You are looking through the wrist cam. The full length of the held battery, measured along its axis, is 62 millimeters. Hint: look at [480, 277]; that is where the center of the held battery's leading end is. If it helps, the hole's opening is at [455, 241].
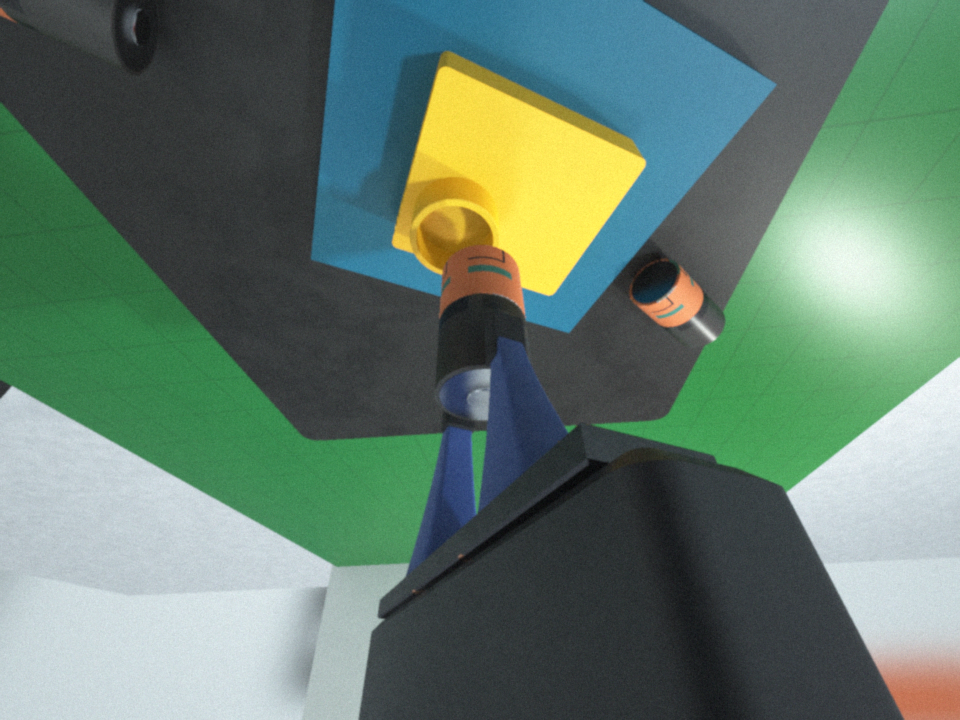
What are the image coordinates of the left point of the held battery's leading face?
[442, 277]
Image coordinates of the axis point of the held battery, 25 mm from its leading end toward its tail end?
[482, 319]
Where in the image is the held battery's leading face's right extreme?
[519, 277]
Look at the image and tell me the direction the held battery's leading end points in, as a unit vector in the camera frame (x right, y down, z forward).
[-0.02, -0.77, 0.63]
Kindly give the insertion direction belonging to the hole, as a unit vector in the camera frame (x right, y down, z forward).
[-0.02, -0.77, 0.63]
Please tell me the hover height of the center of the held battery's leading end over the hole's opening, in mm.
18
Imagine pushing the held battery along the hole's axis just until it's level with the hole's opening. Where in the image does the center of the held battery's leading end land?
[480, 252]
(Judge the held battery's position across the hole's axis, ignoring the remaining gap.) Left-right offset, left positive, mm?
-11 mm
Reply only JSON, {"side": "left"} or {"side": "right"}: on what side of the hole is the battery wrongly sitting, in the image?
{"side": "right"}
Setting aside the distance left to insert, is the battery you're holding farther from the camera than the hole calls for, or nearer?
Farther
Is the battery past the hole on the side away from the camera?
Yes
